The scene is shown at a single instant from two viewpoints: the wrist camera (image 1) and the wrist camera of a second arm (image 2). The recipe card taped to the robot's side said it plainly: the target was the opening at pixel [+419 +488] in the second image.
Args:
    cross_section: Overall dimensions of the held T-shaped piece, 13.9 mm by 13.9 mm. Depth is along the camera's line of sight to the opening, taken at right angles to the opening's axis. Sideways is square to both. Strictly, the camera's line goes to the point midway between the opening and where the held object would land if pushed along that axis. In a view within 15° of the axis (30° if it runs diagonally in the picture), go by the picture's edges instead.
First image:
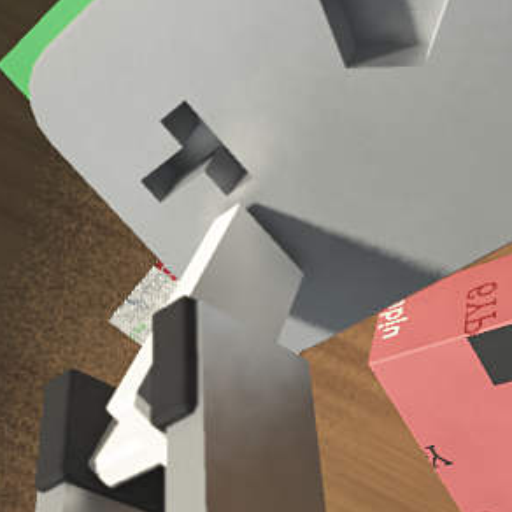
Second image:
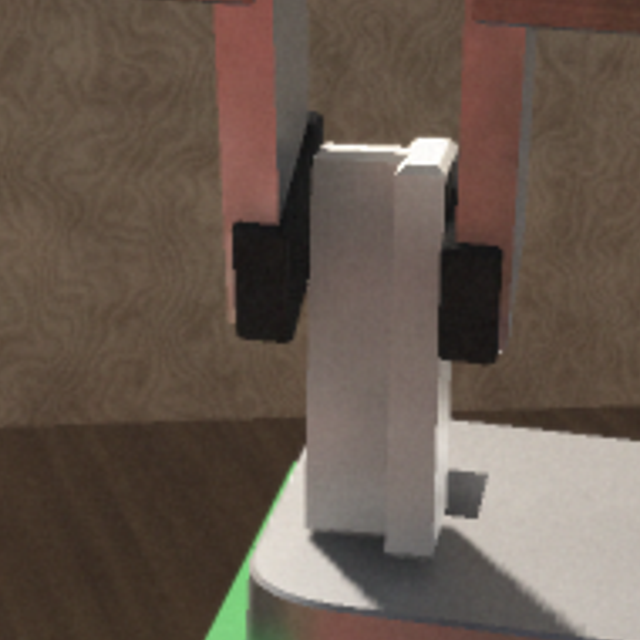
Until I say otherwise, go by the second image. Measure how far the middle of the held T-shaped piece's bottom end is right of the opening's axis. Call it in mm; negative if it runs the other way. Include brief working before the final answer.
Tip at [372, 533], opening at [419, 488]
Gap along the axis ≈ 0.4 mm
Pushed straight in, it lands at [372, 536]
Its miss has a component of 43.1 px left
Scale that way ≈ 9.27 px/mm
Offset = 43.1 / 9.27 = 4.6 mm
Answer: -4.6
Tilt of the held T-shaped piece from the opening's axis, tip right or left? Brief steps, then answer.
Tip at [372, 533]
30 mm back along its center line: [380, 258]
If it were straight, that would be at [392, 259]
The difference has a component of 11.9 px left
At about 9.86 px/mm, that's 11.9 / 9.86 = 1.2 mm
Its tail end leans asin(1.2 / 30) = 2° that way, so its tip points right
Answer: right
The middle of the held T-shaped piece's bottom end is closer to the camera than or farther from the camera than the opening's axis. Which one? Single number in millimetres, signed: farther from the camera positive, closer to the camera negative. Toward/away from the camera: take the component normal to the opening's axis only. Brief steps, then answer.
The second image: tip at [372, 533], opening at [419, 488]
The first image: tip at [239, 257], opening at [183, 166]
Let g be the gap along the axis, d the offset away from the second image's camera, and s the offset to the right in the second image
s ≈ -4.6 mm
In the second image it looks -5.1 mm out along the axis: 0.93 g + 0.36 d = -5.1
In the first image it looks 14.2 mm across the axis (right is positive): -0.98 d + 0.17 s = 14.2
Solving: g = 0.4 mm, d = -15.3 mm
Answer: -15.3
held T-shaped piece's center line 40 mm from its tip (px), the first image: [140, 453]
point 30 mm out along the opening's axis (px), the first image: [104, 282]
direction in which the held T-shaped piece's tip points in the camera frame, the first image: [0.33, -0.55, 0.77]
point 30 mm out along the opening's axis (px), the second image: [439, 228]
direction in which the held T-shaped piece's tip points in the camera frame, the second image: [0.00, 0.97, 0.26]
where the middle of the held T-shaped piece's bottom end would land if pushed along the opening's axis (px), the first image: [239, 256]
